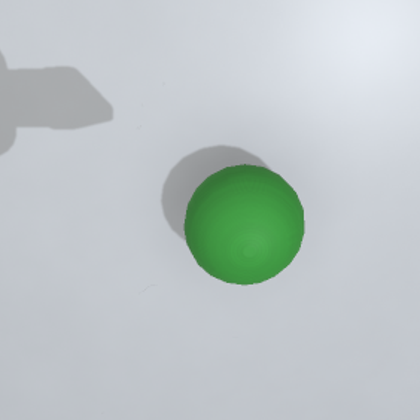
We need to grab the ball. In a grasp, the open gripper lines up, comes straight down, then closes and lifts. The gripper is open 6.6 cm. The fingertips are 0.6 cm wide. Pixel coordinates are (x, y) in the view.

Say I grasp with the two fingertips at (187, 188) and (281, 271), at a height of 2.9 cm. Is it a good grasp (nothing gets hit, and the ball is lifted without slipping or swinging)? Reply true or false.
true
